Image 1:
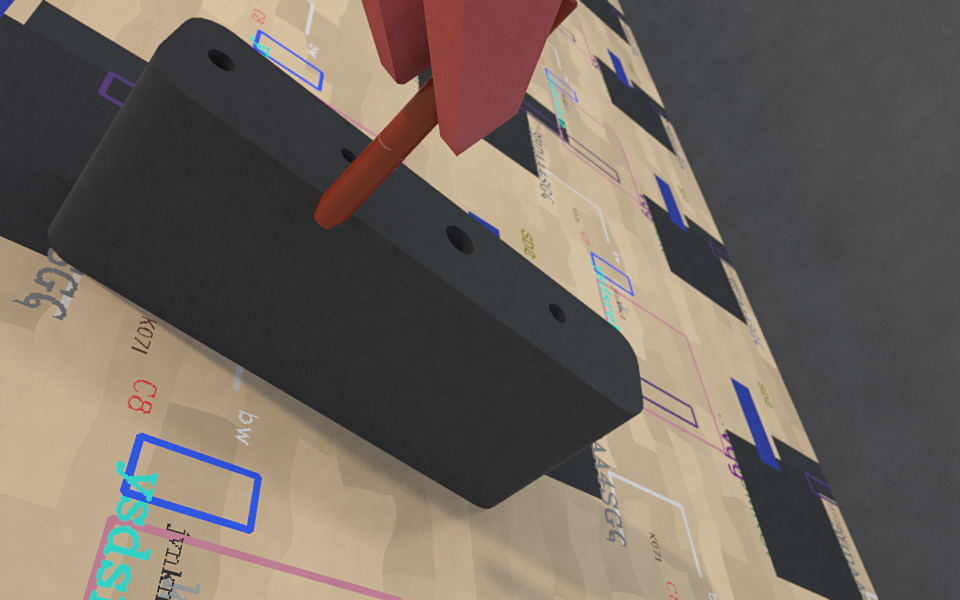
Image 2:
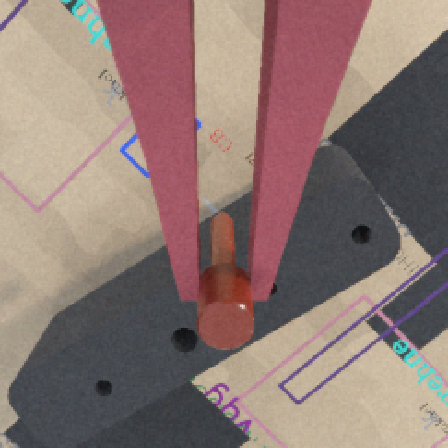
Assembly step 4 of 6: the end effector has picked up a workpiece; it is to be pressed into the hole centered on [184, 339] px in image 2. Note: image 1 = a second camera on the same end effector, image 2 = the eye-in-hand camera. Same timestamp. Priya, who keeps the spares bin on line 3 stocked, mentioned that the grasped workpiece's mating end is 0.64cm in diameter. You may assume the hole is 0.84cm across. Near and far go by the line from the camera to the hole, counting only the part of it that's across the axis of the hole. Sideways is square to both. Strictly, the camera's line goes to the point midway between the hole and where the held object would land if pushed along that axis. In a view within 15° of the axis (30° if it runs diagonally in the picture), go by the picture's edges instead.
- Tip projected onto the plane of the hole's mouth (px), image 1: (321, 222)
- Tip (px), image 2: (222, 218)

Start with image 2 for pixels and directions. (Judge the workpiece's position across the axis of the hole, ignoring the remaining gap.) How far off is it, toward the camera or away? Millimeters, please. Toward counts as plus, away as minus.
+41 mm

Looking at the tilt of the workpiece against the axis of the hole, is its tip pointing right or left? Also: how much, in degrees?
4° left
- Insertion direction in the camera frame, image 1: [-0.65, 0.56, 0.51]
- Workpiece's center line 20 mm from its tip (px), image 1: (390, 148)
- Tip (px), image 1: (322, 221)
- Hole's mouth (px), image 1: (460, 239)
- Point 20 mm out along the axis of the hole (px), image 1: (518, 184)

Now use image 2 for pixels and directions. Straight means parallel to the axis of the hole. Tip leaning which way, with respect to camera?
Toward the camera.

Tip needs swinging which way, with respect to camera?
Away from the camera.
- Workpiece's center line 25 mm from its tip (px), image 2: (223, 256)
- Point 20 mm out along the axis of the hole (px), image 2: (179, 369)
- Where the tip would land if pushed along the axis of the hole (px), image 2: (222, 217)

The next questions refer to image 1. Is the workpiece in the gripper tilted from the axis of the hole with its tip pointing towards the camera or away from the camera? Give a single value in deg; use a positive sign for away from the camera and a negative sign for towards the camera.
-8

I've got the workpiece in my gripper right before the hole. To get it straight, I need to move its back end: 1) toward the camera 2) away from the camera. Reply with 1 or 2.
1
